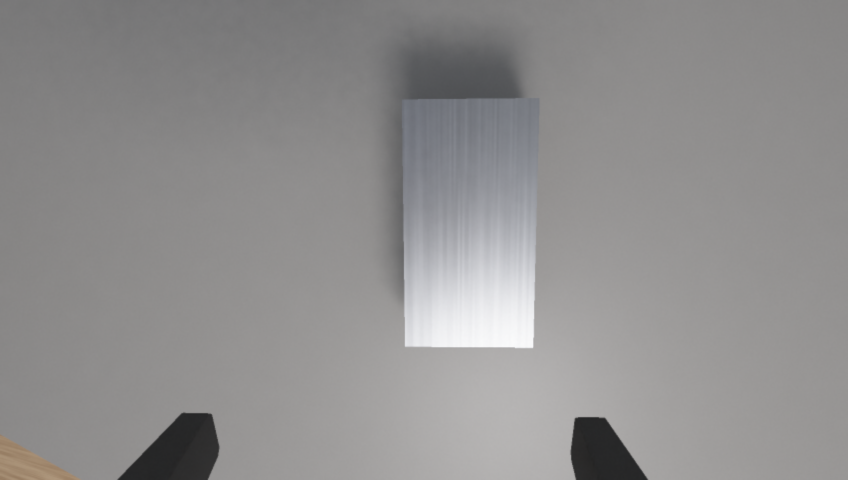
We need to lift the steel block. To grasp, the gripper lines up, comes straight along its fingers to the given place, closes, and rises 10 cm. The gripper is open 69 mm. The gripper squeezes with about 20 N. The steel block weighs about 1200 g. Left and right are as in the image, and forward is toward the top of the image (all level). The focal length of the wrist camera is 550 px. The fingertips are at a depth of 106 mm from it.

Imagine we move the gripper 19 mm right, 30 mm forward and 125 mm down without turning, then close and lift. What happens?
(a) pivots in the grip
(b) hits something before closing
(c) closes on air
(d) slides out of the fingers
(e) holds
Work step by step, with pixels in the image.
Open fingertips: (381, 208) and (551, 208)
Their height above the table: 9 mm
Way in: clear.
The fingers overlap it by 28 mm from their tips.
Width at the pads: 47 mm
Once gripped, the pads press on it head-on.
Weight: about 1200 g
Center of mass: (467, 221)
The pads can hold that.
Answer: e

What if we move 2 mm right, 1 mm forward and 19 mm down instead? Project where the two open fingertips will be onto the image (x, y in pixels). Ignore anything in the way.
(258, 385) and (561, 388)

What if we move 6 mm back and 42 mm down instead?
(279, 373) and (535, 375)

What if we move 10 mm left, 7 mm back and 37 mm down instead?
(237, 382) and (499, 384)

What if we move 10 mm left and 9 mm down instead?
(185, 409) and (514, 413)
